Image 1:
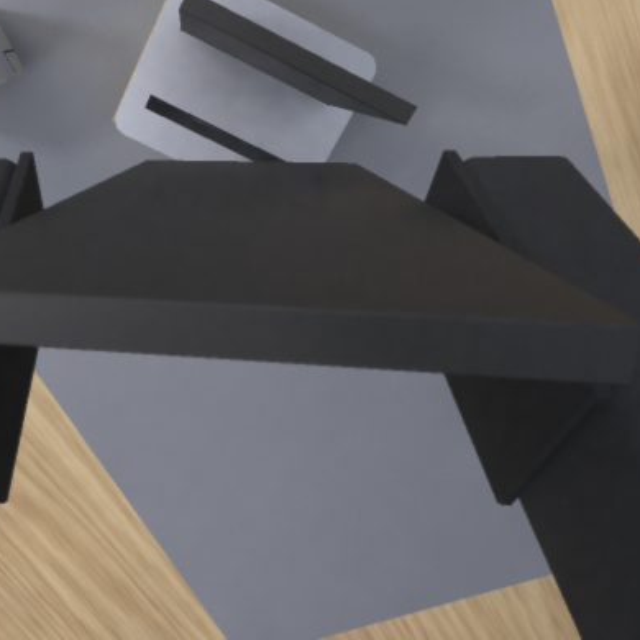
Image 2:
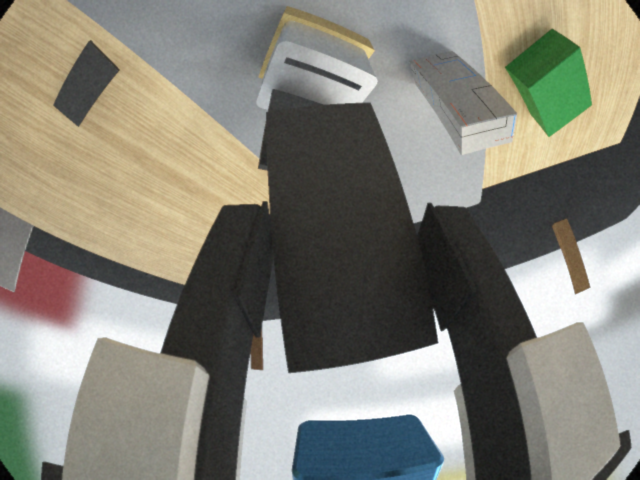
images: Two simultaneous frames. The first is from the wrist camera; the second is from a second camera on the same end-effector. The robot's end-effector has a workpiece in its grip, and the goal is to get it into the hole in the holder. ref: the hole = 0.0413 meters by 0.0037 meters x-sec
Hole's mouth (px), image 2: (324, 73)
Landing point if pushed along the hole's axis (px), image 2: (317, 69)
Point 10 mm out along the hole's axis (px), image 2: (325, 83)
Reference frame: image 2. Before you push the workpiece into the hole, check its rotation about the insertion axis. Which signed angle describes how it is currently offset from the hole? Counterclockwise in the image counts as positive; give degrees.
+26°
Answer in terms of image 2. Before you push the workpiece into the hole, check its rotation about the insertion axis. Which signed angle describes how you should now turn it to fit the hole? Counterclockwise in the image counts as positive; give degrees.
-26°
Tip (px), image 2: (319, 107)
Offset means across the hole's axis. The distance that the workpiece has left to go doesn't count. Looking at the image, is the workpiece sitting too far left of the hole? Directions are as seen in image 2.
Yes
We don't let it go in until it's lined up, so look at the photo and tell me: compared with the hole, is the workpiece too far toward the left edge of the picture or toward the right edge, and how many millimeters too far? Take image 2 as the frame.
Toward the left edge, 3.3 mm
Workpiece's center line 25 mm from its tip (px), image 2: (329, 156)
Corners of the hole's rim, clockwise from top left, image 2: (286, 57), (362, 86), (358, 90), (283, 63)
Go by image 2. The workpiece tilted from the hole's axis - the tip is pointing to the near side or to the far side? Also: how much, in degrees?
4° to the near side
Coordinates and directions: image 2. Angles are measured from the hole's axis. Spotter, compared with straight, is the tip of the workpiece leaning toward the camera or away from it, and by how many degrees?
Toward the camera, 4°
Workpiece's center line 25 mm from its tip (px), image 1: (246, 185)
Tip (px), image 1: (248, 169)
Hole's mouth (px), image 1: (221, 137)
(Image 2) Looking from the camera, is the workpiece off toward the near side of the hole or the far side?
Near side
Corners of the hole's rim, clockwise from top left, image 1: (150, 94), (296, 166), (289, 179), (144, 107)
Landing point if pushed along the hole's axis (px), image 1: (234, 147)
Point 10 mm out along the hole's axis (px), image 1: (223, 142)
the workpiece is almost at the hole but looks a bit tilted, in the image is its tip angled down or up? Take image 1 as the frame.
its tip is angled down.
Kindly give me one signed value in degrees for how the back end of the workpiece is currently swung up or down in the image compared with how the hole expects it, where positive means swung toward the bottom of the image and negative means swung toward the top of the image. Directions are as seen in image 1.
-4°
